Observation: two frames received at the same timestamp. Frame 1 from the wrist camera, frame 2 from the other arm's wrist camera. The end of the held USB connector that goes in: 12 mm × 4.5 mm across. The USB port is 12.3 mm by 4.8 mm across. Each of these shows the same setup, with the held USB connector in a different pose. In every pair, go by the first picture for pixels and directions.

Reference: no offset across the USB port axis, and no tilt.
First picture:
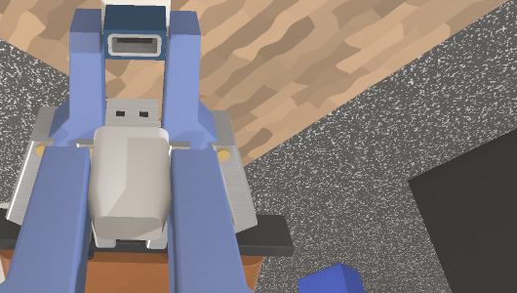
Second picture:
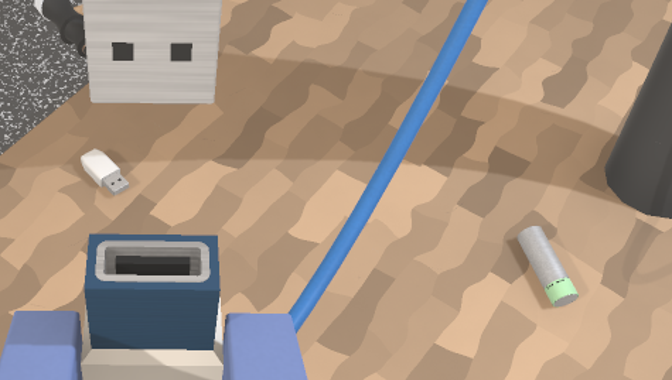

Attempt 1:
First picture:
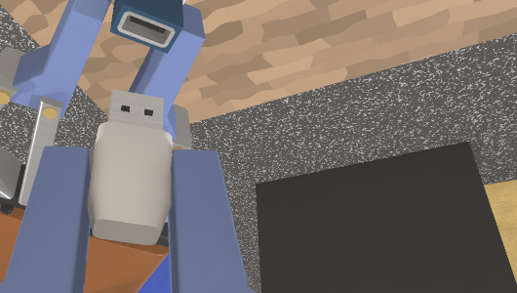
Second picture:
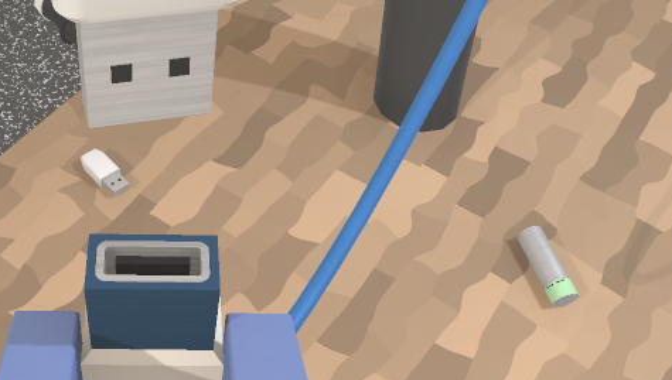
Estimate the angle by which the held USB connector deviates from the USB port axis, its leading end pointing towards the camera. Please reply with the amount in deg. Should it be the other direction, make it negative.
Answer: 0
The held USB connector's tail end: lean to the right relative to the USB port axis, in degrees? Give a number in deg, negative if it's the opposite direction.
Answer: 0
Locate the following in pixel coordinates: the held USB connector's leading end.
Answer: (136, 99)

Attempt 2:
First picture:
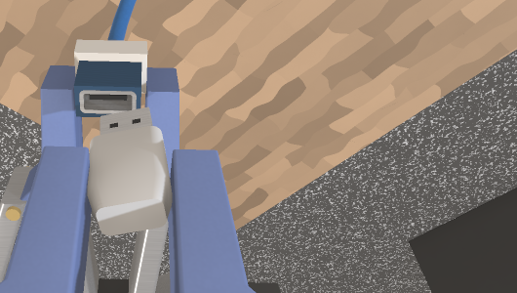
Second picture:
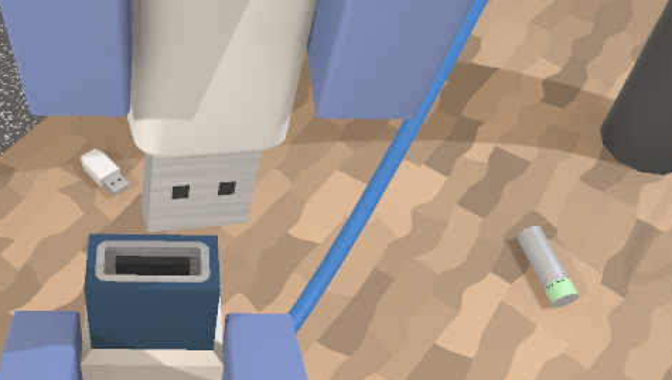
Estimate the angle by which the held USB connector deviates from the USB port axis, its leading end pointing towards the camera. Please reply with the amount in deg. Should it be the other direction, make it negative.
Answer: -4
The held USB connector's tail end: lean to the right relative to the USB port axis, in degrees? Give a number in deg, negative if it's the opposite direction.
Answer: 3
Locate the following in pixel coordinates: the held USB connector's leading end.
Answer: (126, 118)

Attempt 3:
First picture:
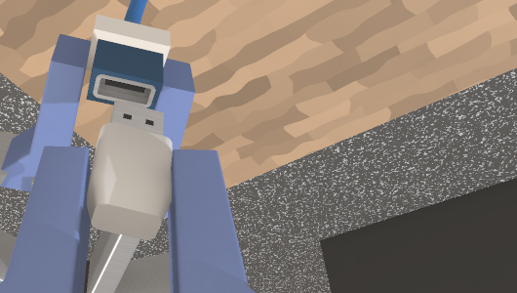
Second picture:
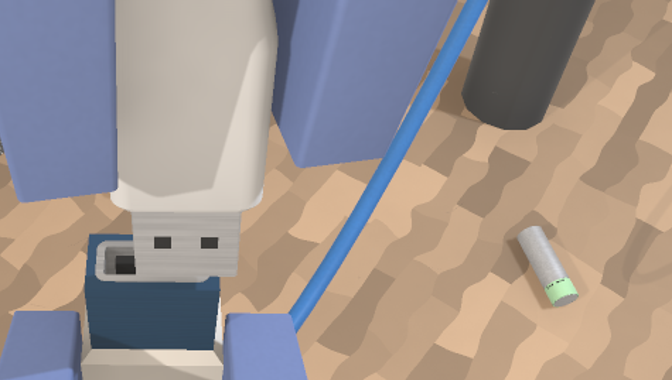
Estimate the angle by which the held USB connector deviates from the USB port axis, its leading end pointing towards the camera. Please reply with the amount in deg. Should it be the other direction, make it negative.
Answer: -3
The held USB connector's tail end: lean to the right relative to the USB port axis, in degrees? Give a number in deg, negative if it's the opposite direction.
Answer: -2
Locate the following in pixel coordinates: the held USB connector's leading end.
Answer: (137, 113)

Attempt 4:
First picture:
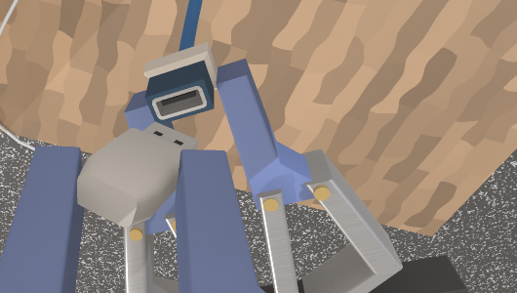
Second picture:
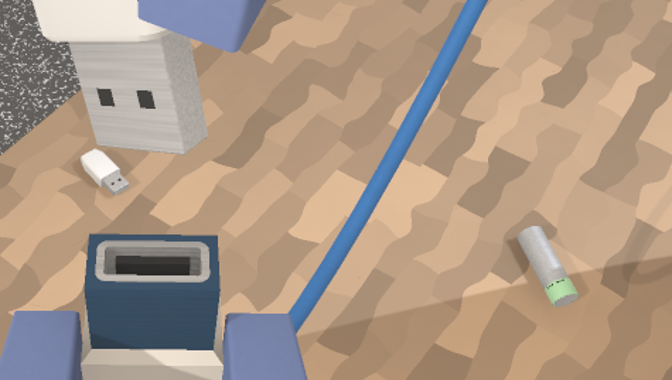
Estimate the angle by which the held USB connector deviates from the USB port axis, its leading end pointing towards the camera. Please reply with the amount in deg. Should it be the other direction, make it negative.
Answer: -9
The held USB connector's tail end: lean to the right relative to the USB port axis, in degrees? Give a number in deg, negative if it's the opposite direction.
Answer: -19
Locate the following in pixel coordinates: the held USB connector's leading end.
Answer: (174, 138)

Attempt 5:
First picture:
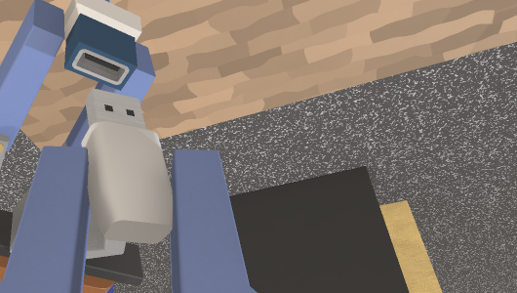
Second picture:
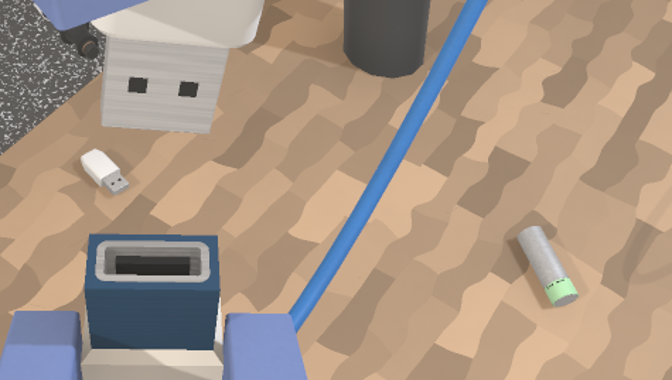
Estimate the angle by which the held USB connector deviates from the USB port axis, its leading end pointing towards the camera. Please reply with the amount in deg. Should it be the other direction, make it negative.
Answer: 4
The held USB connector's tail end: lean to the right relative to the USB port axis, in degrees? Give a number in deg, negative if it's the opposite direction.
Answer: 7
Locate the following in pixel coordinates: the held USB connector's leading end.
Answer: (112, 99)
